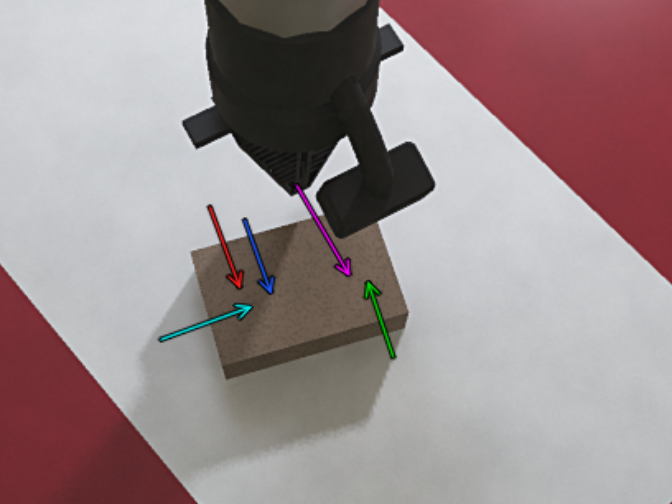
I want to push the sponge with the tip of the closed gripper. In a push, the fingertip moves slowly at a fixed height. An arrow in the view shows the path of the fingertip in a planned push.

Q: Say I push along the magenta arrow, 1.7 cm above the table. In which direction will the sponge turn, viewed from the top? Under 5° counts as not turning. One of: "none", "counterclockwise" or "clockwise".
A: clockwise

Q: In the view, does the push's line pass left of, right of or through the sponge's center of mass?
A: Right of it

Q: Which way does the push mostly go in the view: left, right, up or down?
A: down

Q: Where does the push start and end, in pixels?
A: From [296, 185] to [348, 274]
